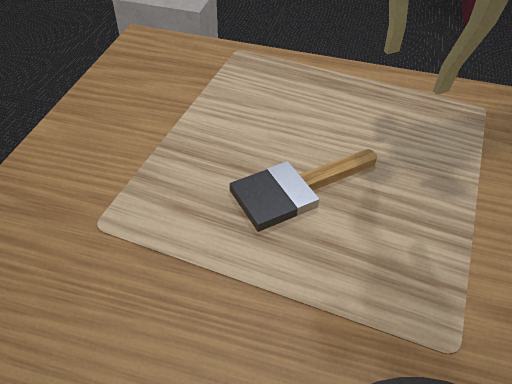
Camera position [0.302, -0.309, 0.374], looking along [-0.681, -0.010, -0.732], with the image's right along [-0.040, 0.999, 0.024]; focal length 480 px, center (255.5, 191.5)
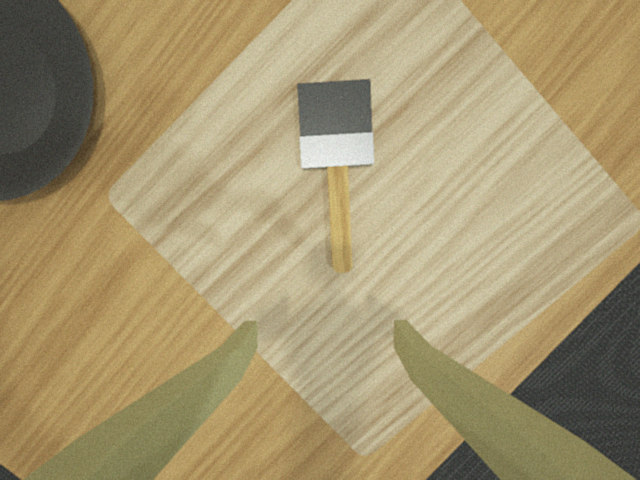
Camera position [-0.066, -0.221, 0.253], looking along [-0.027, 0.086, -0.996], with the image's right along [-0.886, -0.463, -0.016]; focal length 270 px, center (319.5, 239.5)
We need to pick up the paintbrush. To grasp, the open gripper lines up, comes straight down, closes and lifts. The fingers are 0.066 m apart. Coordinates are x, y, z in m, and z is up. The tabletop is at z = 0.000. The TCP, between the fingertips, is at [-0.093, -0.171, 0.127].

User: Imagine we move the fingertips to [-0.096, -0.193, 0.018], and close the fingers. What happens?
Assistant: The fingers miss it, and close on air.

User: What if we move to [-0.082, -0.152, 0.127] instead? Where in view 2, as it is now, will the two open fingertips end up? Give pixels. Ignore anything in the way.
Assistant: [221, 357] and [355, 357]

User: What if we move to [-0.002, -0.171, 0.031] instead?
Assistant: [188, 234] and [267, 234]
